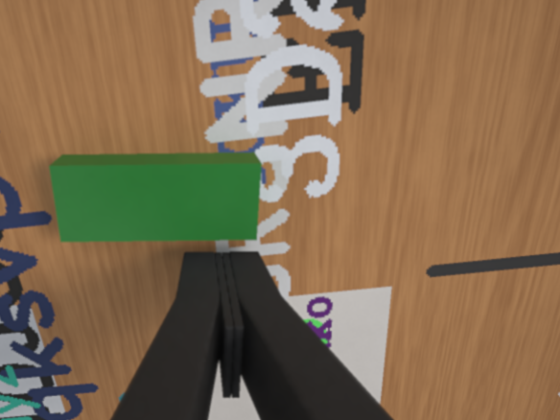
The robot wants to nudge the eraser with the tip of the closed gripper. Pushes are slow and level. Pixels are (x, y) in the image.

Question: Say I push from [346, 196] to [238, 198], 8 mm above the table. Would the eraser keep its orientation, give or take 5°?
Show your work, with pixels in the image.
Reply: In the image, it goes mostly left.
The center of mass is at [158, 196].
The push's line passes through the center of mass.
Pushing left, through the center of mass, slides it with almost no turn.
Answer: Yes
